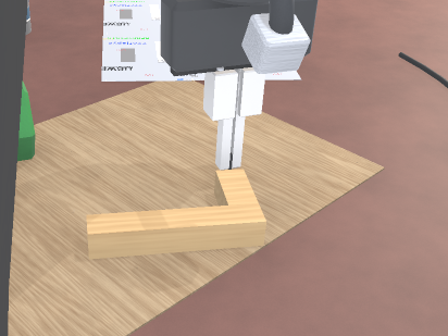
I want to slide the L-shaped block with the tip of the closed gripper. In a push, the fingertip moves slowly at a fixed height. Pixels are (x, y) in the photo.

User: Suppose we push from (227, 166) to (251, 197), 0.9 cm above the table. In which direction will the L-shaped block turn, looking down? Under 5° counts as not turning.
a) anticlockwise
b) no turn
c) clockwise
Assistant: c
